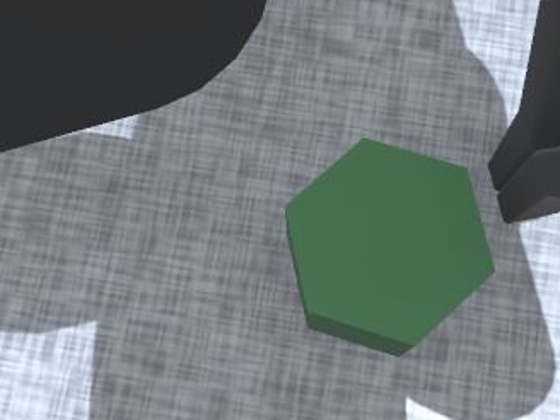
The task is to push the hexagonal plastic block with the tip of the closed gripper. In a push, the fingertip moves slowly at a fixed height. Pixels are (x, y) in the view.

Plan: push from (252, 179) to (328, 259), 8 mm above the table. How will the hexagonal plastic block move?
It slides, and turns counterclockwise by about 25° (seen from above).
